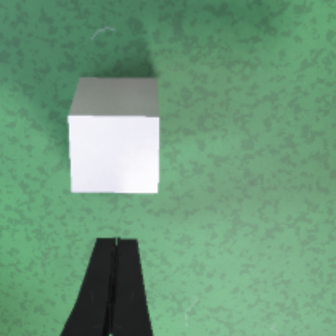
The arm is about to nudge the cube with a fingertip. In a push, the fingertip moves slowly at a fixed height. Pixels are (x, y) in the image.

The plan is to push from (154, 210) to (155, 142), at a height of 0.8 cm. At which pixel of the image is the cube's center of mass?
(116, 132)

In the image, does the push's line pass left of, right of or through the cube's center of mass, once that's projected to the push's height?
Right of it

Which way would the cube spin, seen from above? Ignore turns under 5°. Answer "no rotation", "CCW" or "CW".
CCW
